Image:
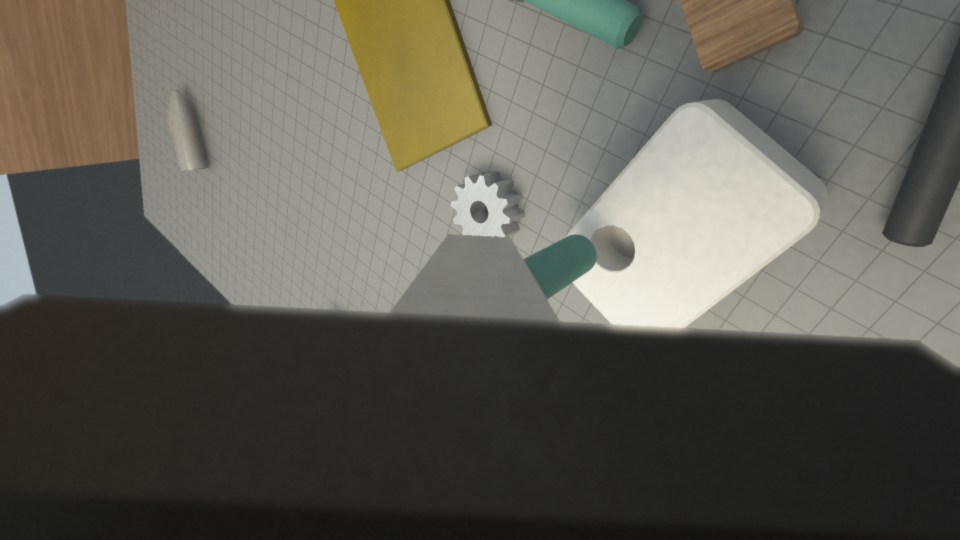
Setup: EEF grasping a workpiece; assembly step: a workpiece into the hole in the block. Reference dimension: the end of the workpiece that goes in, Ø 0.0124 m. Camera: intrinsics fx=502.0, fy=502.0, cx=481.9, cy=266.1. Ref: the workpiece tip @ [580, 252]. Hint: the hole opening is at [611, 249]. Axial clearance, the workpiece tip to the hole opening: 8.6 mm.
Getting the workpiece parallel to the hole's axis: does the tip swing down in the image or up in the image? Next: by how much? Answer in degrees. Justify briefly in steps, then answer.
Tip at [580, 252]
20 mm back along its center line: [548, 271]
If it were straight, that would be at [547, 272]
The difference has a component of 1.1 px up in the image
At about 3.36 px/mm, that's 1.1 / 3.36 = 0.3 mm
Its back end leans asin(0.3 / 20) = 1° that way, so its tip points down in the image
Answer: up, 1 degree
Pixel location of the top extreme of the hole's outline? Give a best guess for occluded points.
[613, 226]
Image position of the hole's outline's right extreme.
[634, 253]
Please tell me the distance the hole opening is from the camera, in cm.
16.2 cm
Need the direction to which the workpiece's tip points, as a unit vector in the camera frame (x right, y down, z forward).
[0.58, -0.28, 0.76]
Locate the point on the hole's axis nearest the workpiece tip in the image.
[599, 256]
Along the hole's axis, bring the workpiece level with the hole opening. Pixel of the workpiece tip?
[592, 245]
